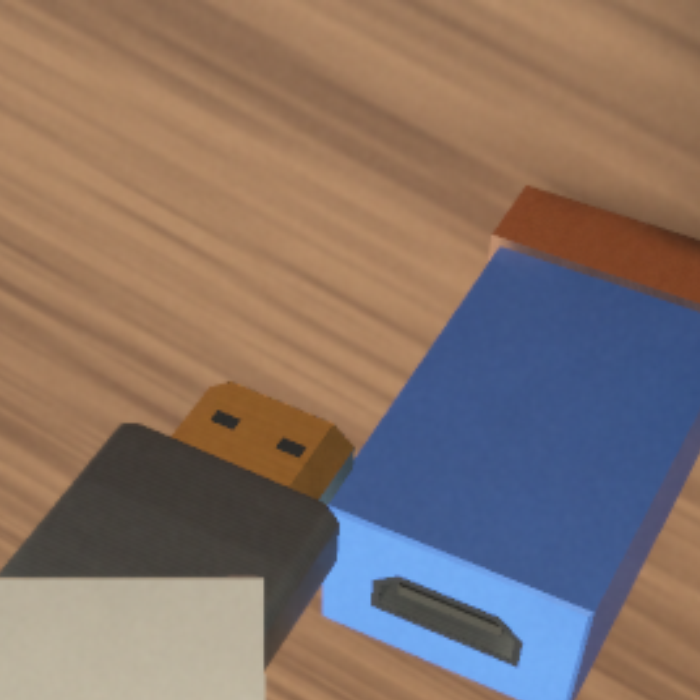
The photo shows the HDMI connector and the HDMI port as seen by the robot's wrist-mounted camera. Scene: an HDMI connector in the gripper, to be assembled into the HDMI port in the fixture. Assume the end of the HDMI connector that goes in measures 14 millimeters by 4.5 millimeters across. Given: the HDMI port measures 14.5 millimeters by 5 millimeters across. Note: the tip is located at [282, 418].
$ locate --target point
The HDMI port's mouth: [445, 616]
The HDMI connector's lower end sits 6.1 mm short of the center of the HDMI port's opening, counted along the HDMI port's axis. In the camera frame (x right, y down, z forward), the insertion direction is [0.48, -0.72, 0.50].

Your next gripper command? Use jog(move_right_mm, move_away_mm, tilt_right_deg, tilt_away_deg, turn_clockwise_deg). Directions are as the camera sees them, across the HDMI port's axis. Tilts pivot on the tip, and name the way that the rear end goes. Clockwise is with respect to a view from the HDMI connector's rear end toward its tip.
jog(22.4, 20.7, 0, 0, -2)
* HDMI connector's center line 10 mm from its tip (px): [223, 498]
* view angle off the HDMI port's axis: 56°
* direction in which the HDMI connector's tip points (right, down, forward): [0.48, -0.72, 0.50]
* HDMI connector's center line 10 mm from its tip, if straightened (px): [223, 498]
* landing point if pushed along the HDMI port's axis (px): [315, 373]
